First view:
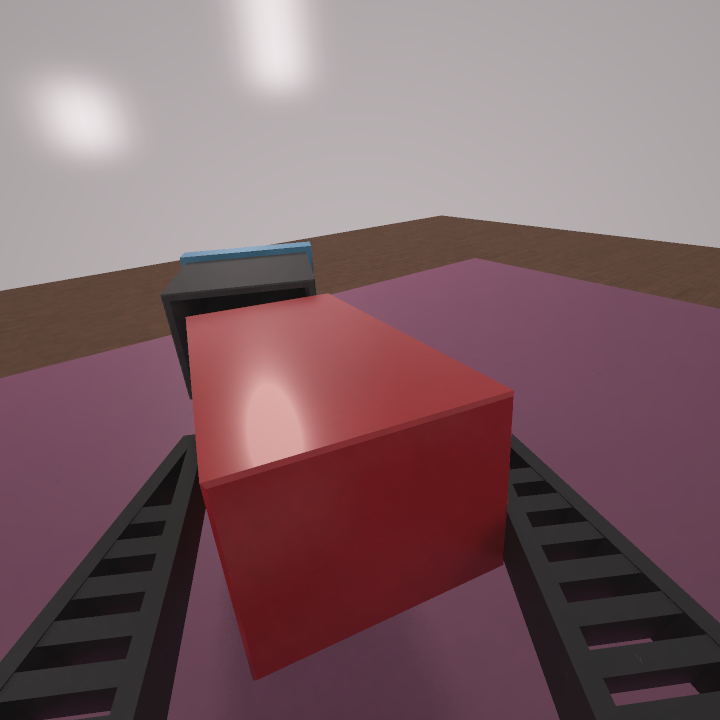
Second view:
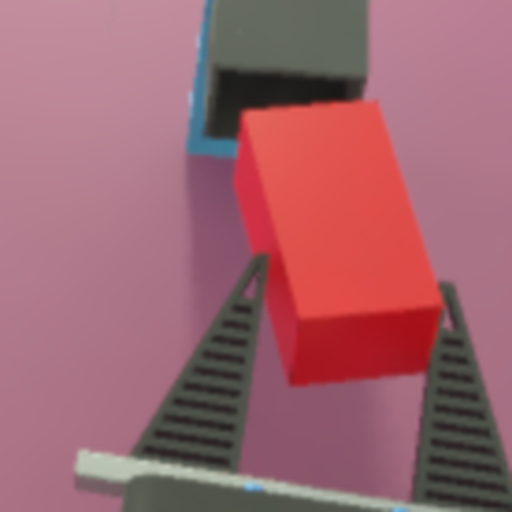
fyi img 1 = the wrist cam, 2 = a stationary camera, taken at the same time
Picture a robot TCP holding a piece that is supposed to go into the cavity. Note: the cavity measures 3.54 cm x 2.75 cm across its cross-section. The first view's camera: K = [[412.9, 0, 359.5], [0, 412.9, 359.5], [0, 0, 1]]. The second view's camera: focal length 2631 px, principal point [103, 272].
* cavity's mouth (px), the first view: [249, 342]
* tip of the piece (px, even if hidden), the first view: [269, 355]
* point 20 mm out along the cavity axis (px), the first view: [245, 376]
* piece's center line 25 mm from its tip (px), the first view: [293, 391]
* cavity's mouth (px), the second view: [283, 108]
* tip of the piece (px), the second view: [304, 140]
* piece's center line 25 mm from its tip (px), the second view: [325, 213]
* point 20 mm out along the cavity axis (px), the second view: [281, 170]
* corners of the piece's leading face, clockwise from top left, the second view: [244, 111], [375, 100], [362, 169], [235, 180]
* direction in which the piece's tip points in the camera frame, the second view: [-0.16, -0.76, 0.63]
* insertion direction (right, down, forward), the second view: [0.06, -0.82, 0.57]
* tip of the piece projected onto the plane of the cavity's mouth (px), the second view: [305, 110]
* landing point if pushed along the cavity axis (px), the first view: [269, 339]
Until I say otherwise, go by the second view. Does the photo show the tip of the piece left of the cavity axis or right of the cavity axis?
right
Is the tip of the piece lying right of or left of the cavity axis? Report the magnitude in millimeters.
5.4 mm right
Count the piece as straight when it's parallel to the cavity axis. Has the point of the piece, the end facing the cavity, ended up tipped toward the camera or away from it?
Away from it
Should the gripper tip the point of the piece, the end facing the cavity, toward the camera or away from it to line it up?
Toward the camera
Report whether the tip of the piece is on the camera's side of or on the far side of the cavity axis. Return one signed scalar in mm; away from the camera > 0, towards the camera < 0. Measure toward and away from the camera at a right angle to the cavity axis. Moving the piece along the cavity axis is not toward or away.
0.5
